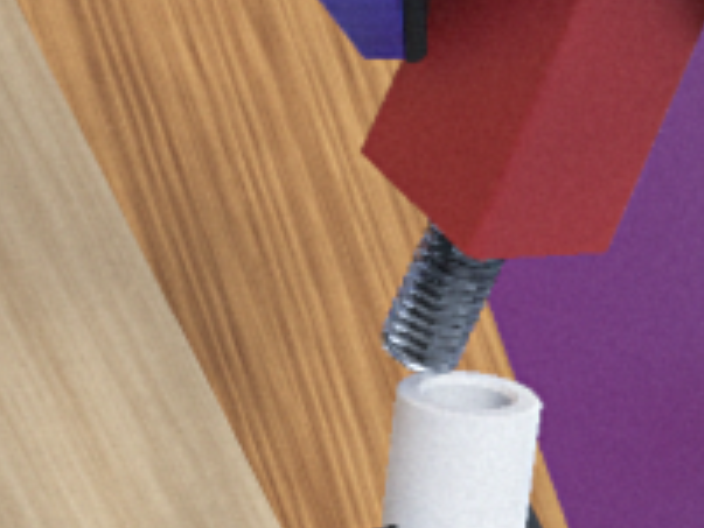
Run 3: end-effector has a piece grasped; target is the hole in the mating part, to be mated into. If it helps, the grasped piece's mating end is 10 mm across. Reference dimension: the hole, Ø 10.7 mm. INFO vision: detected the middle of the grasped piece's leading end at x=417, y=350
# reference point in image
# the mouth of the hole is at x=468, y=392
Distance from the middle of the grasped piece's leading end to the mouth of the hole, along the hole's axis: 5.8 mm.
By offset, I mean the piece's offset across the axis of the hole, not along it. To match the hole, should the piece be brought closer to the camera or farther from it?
Farther
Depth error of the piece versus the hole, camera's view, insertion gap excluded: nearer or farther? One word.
nearer
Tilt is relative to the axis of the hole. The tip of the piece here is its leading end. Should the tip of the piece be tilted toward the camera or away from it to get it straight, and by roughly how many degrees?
Toward the camera, 15°
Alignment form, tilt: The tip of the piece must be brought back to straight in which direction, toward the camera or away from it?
The tip must be brought back 15° toward the camera.
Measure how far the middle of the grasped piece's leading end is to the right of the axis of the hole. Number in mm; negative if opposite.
-7
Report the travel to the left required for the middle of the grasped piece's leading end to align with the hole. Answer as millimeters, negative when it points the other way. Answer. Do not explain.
-7
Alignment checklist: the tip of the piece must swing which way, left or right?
right
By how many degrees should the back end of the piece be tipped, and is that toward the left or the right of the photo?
15°, toward the left.
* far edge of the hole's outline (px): x=469, y=378
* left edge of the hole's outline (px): x=424, y=387
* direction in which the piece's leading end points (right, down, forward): [-0.36, 0.85, 0.38]
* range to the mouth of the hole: 16.4 cm
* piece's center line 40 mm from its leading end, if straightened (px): x=456, y=7
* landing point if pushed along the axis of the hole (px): x=412, y=398
